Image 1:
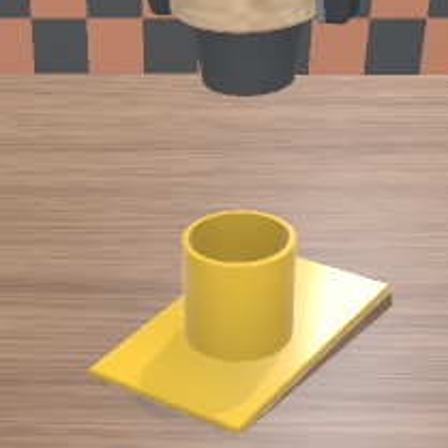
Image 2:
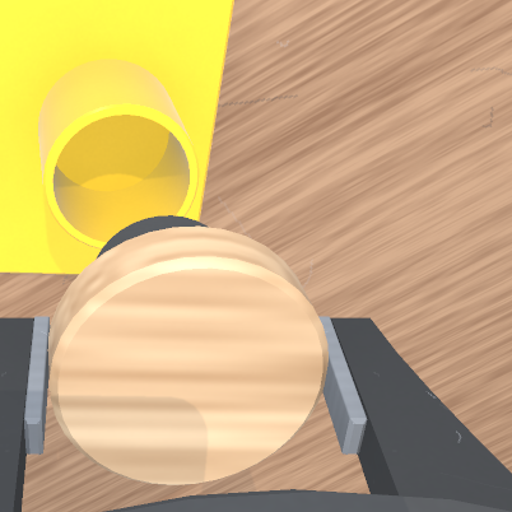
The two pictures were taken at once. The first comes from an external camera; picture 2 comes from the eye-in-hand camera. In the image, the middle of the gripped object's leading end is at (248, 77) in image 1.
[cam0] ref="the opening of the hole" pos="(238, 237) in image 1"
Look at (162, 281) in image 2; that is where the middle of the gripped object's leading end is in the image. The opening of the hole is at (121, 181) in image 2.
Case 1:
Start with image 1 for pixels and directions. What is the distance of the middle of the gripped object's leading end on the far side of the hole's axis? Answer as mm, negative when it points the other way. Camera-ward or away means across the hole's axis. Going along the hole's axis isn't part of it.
0.9
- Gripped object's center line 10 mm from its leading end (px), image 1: (248, 34)
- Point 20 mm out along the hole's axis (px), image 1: (239, 164)
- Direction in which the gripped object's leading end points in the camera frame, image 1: [0.07, 0.76, 0.65]
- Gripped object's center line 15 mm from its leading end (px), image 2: (177, 336)
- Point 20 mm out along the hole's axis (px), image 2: (135, 229)
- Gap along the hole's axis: 41.2 mm
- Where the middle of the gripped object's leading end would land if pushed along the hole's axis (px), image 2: (129, 172)
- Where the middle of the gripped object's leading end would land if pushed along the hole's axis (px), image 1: (247, 235)
